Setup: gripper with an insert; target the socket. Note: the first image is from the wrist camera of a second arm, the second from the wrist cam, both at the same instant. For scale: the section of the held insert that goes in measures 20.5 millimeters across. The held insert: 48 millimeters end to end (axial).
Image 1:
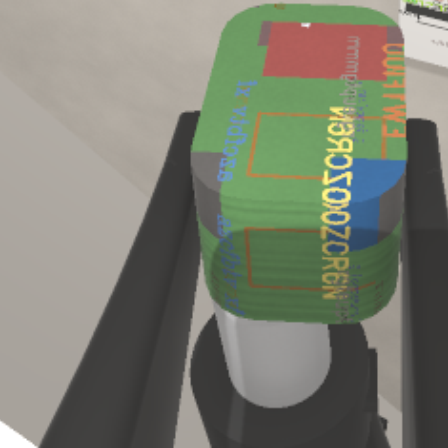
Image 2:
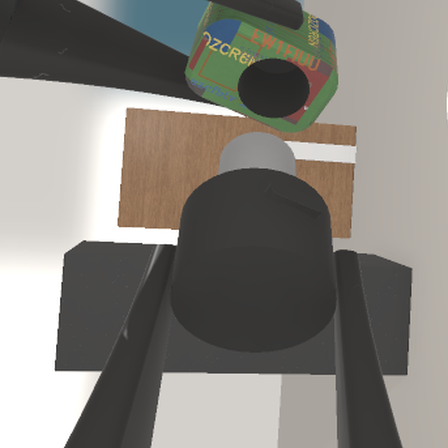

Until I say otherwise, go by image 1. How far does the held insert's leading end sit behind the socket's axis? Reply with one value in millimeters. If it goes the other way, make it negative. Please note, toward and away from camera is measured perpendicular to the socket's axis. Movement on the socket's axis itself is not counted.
1.6
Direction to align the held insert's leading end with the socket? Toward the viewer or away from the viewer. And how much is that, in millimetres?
Toward, 1.6 mm
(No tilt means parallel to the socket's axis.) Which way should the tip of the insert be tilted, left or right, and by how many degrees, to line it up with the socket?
Right, 4 degrees
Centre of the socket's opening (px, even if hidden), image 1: x=310, y=195
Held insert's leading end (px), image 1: x=266, y=279
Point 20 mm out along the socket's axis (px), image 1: x=311, y=272
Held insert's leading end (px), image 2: x=257, y=161
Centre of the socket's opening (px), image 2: x=273, y=89
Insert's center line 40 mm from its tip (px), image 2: x=254, y=275
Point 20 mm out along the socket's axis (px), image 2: x=270, y=131
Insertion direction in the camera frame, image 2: [0.05, -0.64, 0.76]
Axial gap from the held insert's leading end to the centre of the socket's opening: 23.4 mm
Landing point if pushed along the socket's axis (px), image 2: x=262, y=110
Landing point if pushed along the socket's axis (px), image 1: x=261, y=190
